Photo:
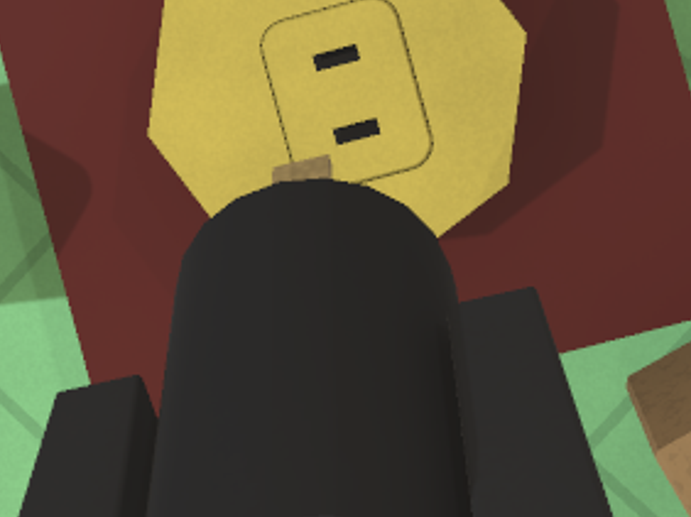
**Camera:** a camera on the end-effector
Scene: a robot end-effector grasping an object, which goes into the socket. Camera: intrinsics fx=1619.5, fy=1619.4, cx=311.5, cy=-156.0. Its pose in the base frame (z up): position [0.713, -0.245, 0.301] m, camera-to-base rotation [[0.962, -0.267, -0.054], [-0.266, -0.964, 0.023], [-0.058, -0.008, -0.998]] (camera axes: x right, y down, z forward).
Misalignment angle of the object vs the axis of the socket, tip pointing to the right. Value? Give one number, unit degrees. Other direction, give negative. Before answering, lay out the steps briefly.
Tip at [317, 212]
30 mm back along its center line: [318, 393]
If it were straight, that would be at [299, 284]
The difference has a component of 17.5 px to the right
At about 10.79 px/mm, that's 17.5 / 10.79 = 1.6 mm
Its tail end leans asin(1.6 / 30) = 3° that way, so its tip points to the left
Answer: -3

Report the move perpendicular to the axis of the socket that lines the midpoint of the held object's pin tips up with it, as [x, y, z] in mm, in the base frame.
[-0.2, -0.2, 0.0]

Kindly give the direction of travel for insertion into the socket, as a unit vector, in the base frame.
[0.00, 0.00, -1.00]

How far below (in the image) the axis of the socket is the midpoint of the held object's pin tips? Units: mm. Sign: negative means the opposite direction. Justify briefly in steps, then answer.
Tip at [317, 212], socket at [346, 94]
Gap along the axis ≈ 90.7 mm
Pushed straight in, it lands at [347, 93]
Its miss has a component of 1.3 px toward the top of the picture
Scale that way ≈ 6.02 px/mm
Offset = 1.3 / 6.02 = 0.2 mm
Answer: -0.2

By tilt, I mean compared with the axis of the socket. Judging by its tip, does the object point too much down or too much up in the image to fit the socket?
up

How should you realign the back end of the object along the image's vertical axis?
Tilt it up

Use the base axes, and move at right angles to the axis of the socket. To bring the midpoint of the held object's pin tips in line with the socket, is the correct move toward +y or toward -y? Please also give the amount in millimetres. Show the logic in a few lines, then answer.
Move to the right ≈ -0.1 mm, along [0.96, -0.27, 0.00]
Move toward the bottom of the picture ≈ 0.2 mm, along [-0.27, -0.96, 0.00]
y: -0.1 × -0.27 + 0.2 × -0.96 = -0.2 mm
Answer: 0.2 mm -y

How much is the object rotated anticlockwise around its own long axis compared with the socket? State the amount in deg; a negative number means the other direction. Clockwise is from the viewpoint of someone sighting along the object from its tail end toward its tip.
-1

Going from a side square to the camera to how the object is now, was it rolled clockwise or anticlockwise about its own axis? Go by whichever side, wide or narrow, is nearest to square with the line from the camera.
Anticlockwise

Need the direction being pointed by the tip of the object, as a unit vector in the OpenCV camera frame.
[0.00, -0.35, 0.94]
